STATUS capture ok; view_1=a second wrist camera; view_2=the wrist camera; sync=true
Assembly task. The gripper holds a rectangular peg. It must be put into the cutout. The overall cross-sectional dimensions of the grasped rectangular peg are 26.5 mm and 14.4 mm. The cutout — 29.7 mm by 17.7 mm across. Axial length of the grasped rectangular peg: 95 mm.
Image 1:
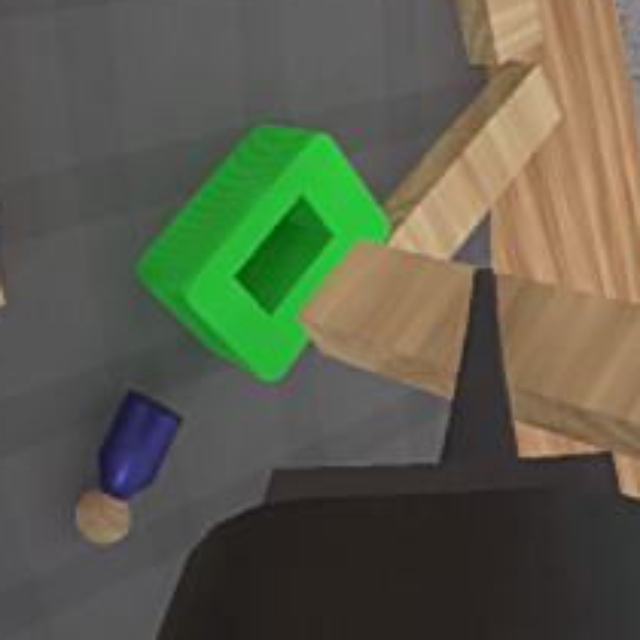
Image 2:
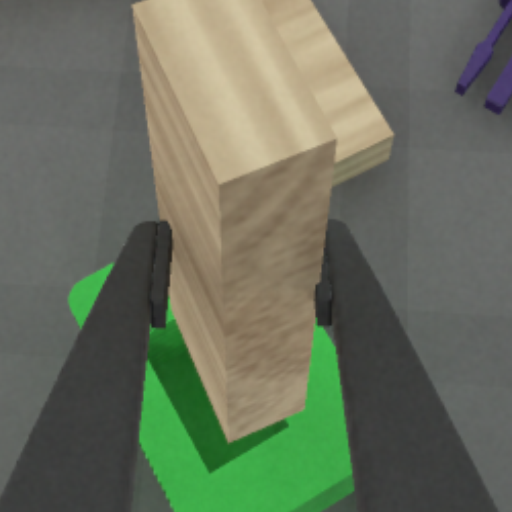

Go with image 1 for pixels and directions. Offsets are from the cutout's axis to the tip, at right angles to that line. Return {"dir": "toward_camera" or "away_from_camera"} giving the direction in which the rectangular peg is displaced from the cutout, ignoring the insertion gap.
{"dir": "away_from_camera"}
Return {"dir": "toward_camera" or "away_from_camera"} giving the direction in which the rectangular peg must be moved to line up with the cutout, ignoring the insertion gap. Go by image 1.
{"dir": "toward_camera"}
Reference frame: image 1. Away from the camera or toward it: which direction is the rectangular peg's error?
Away from the camera.
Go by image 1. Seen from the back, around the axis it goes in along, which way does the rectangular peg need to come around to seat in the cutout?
Counterclockwise
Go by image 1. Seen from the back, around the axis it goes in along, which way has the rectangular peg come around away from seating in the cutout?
Clockwise
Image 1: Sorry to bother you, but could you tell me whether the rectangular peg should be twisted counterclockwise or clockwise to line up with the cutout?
Counterclockwise
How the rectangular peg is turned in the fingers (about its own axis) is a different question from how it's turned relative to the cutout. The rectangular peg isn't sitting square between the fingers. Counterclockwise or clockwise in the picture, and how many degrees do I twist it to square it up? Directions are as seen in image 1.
Clockwise, 23°
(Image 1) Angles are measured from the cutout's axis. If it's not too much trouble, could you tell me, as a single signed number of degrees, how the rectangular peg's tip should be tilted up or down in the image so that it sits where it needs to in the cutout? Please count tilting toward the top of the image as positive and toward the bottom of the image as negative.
+2°
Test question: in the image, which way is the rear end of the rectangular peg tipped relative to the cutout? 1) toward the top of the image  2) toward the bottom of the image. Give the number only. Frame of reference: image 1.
1
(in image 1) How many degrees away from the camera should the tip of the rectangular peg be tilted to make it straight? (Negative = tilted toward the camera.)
5°
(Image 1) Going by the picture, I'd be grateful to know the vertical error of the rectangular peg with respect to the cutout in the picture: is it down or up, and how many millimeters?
Down, 5.2 mm
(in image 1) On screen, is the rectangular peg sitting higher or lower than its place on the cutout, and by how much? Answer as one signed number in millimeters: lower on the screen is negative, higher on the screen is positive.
-5.2 mm
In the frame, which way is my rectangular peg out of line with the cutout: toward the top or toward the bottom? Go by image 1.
bottom
